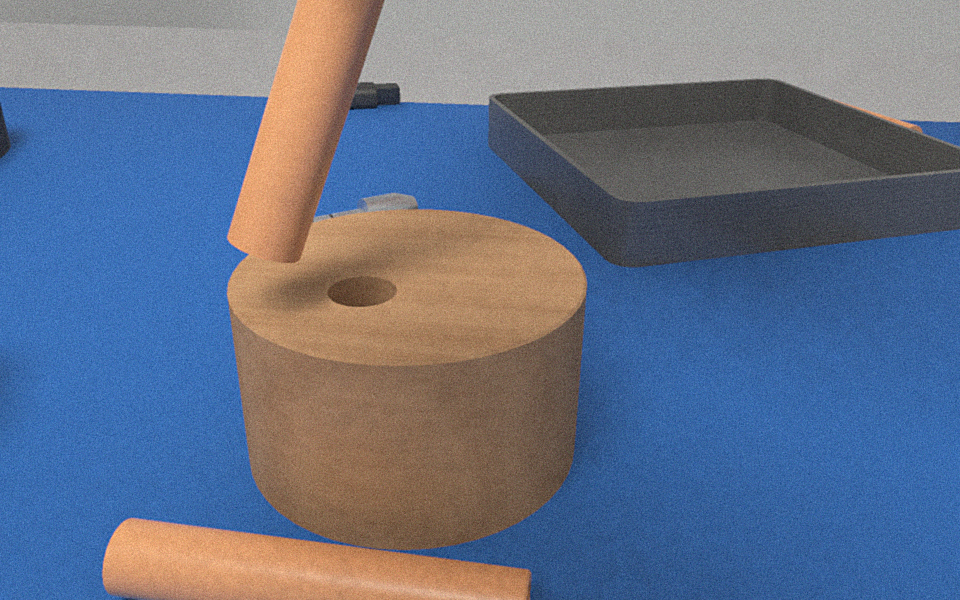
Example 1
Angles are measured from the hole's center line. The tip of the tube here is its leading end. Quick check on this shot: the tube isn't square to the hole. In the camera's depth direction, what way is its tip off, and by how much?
Toward the camera, 5°

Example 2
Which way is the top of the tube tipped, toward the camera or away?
away

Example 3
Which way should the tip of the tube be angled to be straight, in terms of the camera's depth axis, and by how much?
Away from the camera, 5°

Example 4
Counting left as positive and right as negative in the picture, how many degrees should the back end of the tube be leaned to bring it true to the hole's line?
21°

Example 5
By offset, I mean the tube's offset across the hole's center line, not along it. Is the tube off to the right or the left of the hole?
It's off to the left.

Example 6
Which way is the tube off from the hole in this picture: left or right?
left

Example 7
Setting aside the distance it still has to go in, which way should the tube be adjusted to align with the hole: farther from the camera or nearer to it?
Farther

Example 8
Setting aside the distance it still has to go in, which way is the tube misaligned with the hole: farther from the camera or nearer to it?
Nearer

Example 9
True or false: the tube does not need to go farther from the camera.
False
